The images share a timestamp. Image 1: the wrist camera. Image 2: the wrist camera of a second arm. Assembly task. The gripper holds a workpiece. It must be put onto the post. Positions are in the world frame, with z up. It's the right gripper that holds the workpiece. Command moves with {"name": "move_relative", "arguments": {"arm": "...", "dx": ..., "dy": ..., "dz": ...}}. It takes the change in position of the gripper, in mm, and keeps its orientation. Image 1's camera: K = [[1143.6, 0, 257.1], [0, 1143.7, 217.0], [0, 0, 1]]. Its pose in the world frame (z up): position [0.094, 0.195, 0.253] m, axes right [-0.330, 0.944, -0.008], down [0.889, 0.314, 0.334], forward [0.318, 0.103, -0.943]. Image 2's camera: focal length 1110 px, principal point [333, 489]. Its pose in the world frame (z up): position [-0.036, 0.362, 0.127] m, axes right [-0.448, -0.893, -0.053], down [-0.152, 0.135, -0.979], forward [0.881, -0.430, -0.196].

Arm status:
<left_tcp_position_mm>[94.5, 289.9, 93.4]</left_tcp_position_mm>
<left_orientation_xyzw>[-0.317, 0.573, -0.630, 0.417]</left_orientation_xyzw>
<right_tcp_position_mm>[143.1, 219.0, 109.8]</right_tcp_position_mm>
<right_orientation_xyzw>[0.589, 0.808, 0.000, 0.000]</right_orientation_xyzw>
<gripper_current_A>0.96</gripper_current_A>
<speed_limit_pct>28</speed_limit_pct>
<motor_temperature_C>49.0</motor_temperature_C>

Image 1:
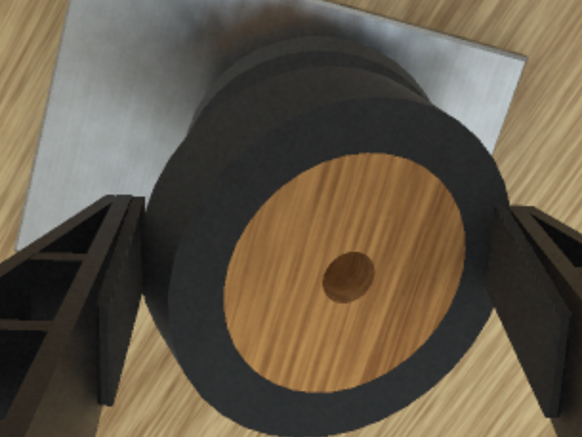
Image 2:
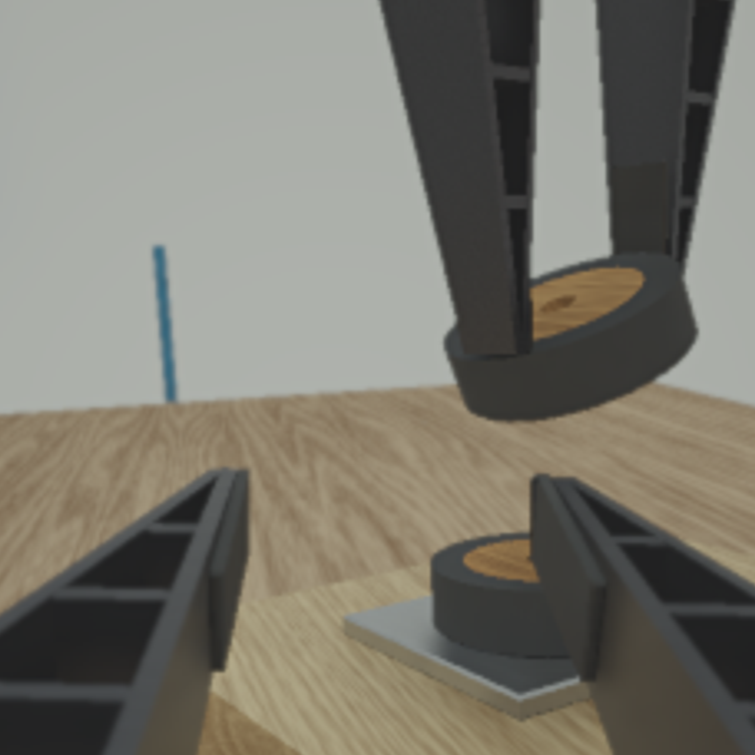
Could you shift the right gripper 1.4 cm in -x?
{"name": "move_relative", "arguments": {"arm": "right", "dx": -14.0, "dy": 0.0, "dz": 0.0}}
